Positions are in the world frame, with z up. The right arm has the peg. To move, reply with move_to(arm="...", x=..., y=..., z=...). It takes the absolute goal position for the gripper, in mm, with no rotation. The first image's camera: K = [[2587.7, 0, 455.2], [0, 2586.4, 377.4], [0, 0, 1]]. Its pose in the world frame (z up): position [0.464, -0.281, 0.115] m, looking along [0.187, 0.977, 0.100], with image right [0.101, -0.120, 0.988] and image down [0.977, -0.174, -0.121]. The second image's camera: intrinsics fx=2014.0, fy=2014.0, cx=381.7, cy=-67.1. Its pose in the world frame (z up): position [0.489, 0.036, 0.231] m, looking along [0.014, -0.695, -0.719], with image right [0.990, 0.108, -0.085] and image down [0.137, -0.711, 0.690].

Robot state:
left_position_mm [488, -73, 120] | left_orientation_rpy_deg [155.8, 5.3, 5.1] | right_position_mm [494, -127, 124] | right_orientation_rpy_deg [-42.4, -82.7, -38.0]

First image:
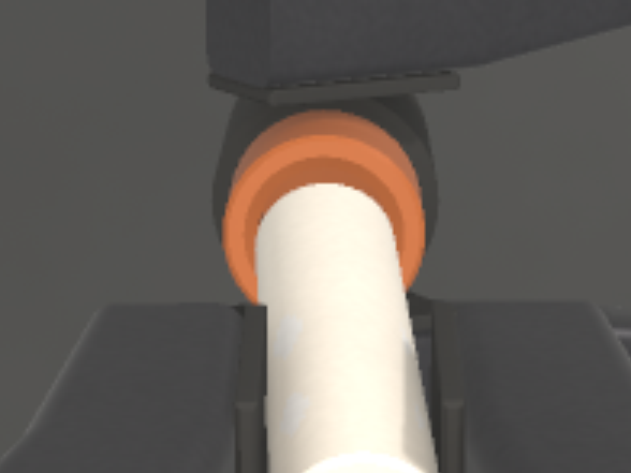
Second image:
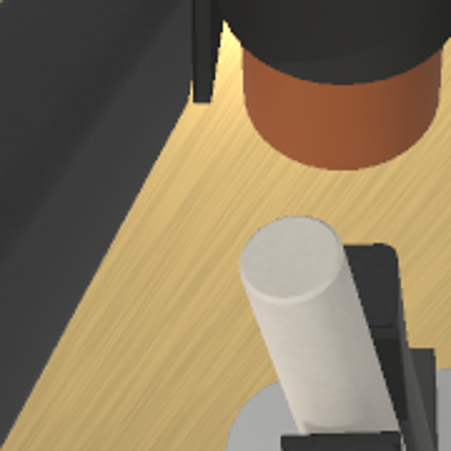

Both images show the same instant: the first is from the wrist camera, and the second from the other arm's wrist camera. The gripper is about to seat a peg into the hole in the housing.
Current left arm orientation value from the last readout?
[155.8, 5.3, 5.1]
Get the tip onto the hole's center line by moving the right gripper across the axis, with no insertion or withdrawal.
move_to(arm="right", x=498, y=-127, z=123)
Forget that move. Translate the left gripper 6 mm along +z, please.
move_to(arm="left", x=488, y=-73, z=126)
